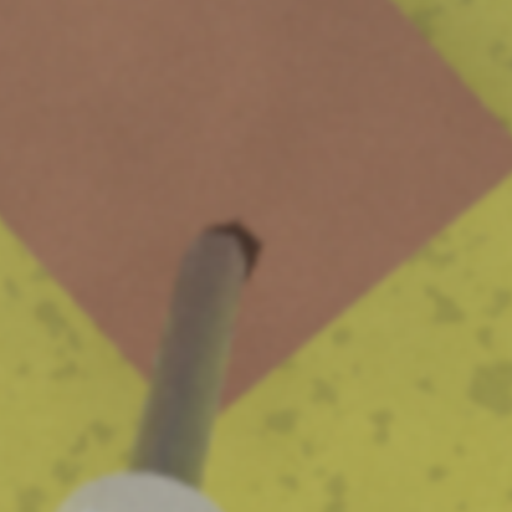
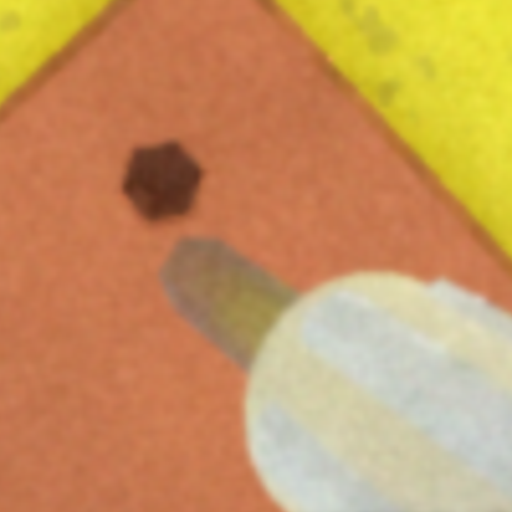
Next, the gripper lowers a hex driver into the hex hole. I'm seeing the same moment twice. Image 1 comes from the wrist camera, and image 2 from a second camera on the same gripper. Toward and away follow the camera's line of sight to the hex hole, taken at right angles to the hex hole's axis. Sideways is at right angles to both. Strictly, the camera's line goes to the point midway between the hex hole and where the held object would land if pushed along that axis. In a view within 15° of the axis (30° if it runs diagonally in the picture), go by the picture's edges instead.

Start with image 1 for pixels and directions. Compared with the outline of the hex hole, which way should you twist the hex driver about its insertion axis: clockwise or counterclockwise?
Twist it counterclockwise.

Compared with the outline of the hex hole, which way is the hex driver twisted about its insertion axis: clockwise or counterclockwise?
It's twisted clockwise.

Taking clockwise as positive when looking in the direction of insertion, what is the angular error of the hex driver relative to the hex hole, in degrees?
18°

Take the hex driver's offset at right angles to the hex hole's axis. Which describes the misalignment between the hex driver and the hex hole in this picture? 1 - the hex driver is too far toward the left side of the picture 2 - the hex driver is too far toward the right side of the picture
1

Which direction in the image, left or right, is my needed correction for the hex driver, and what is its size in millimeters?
Right, 2 mm

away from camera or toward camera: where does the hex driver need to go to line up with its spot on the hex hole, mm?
away from camera, 4 mm

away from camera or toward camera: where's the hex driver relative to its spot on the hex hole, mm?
toward camera, 4 mm

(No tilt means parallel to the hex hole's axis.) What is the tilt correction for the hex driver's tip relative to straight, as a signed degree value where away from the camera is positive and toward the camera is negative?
+5°

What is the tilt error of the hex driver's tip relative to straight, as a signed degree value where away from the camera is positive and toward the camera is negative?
-5°

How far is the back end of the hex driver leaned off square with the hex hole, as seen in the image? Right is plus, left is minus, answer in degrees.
-14°

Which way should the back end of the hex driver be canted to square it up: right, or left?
It should be canted right.

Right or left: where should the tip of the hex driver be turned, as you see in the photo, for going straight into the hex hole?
left
